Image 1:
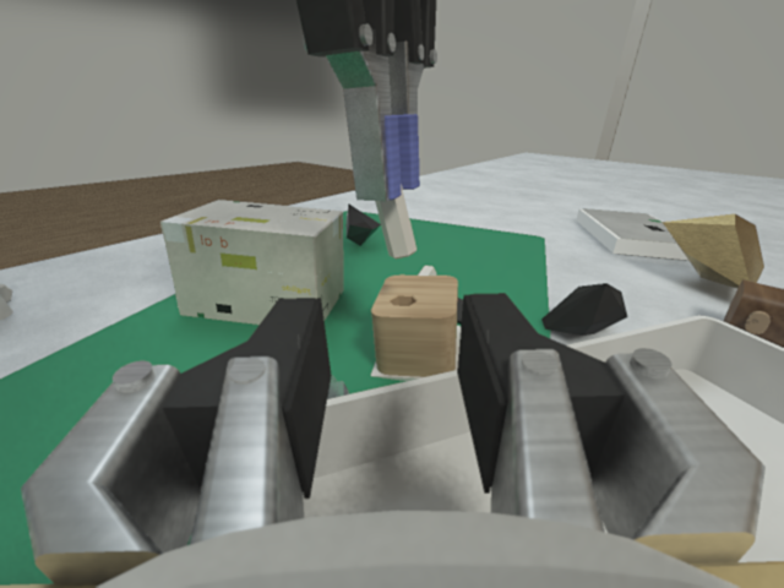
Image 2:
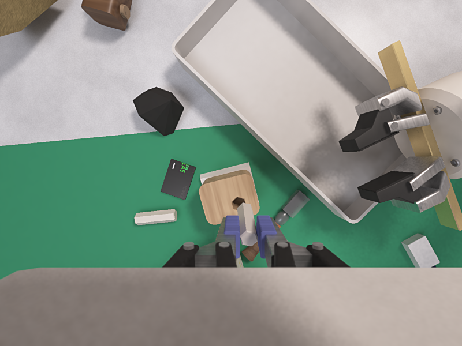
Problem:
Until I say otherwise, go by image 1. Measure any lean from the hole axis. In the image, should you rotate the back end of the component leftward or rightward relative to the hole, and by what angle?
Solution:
Rightward, 11°
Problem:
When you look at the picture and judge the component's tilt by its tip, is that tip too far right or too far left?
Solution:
The tip is too far right.
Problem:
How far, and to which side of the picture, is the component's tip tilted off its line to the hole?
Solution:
11° to the right
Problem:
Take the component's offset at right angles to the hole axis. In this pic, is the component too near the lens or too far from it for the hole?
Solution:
Too near
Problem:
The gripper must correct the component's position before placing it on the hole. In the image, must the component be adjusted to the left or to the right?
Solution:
To the left
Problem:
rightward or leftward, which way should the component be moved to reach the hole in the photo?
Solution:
leftward
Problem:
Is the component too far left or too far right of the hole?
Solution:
right
